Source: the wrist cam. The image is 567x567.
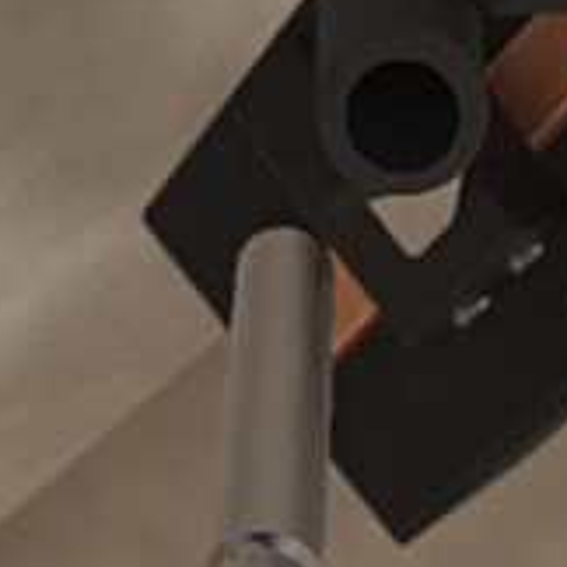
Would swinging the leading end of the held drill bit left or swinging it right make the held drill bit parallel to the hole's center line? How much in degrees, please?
Left, 1°

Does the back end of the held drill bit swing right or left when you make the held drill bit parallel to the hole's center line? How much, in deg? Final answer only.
Right, 1°

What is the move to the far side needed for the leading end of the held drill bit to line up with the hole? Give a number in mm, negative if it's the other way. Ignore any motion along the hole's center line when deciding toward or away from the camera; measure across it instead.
-4

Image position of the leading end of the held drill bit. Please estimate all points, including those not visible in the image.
(287,267)

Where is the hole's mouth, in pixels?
(402,118)

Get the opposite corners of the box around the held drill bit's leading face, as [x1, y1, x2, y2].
[248, 231, 325, 301]

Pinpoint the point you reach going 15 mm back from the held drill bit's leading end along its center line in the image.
(276,420)

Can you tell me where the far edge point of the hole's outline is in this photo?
(400,173)

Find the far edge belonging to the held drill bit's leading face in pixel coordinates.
(288,301)

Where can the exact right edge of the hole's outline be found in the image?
(460,120)

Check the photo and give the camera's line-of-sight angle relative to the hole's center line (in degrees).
29°

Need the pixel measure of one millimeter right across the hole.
14.8

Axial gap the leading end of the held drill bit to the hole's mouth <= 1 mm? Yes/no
No

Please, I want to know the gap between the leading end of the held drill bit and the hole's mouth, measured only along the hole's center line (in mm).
11 mm

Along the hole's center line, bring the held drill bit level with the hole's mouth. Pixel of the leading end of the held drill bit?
(290,173)

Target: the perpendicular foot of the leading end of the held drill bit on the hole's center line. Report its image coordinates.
(406,211)
